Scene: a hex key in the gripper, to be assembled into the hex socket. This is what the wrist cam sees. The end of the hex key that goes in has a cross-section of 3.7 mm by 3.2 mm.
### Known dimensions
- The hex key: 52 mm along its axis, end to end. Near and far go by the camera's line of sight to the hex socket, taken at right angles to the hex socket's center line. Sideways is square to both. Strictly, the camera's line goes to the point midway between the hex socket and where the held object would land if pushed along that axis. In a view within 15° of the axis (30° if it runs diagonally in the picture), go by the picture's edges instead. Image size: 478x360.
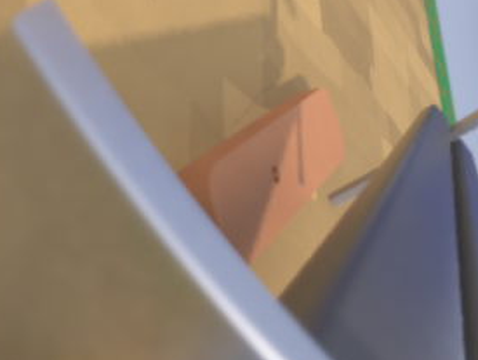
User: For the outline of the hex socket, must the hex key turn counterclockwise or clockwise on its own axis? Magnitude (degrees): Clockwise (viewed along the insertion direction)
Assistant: Hard to tell from this view: somewhere between 53 degrees clockwise and 2 degrees clockwise. I'd look again from closer, or from another side.
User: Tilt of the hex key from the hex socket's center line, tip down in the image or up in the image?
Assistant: Down
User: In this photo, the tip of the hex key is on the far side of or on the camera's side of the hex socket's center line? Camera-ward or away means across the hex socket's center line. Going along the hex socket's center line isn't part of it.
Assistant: Far side
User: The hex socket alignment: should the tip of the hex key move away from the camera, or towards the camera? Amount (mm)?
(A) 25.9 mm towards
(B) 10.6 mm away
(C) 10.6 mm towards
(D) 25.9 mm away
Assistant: C
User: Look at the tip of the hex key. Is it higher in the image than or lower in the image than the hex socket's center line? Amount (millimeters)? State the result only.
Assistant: 8.0 mm lower
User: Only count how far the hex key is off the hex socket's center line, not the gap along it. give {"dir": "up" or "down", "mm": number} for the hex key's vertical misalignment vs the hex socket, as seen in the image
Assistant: {"dir": "down", "mm": 8.0}
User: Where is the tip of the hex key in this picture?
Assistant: (331, 201)
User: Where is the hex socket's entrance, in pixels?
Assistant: (275, 174)
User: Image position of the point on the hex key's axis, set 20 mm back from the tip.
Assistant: (406, 160)
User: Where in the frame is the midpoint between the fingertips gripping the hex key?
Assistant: (446, 132)
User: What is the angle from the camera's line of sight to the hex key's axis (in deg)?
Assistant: 69
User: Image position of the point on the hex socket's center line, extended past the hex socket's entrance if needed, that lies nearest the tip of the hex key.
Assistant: (309, 168)
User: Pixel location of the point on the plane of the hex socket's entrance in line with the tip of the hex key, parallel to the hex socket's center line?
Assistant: (299, 206)
